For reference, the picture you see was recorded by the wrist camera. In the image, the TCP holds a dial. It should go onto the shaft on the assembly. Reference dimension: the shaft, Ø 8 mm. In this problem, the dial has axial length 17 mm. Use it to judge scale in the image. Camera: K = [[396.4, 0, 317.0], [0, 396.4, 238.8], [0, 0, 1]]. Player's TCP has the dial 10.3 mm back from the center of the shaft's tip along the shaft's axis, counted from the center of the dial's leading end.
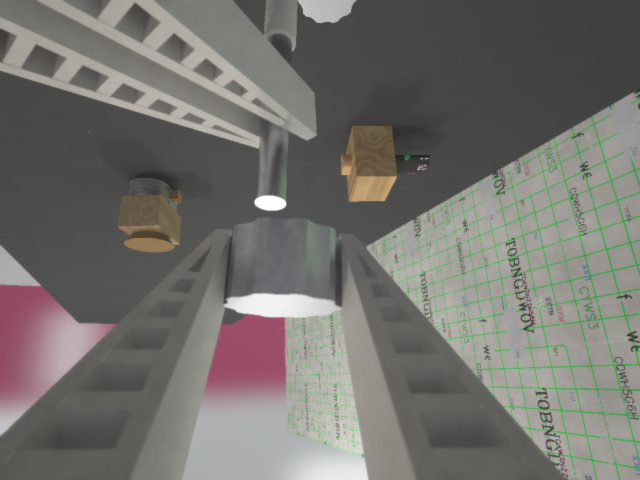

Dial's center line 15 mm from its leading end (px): [283, 298]
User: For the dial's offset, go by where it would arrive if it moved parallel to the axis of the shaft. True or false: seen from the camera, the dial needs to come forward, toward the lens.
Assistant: False
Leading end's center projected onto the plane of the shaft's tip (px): [287, 202]
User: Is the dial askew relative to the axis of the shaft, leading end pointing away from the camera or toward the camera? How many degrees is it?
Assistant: Toward, 0.5°
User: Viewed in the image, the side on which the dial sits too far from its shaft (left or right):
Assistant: Right
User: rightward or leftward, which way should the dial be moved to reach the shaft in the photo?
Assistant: leftward
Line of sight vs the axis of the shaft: 63.6°
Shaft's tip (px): [270, 203]
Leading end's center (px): [286, 239]
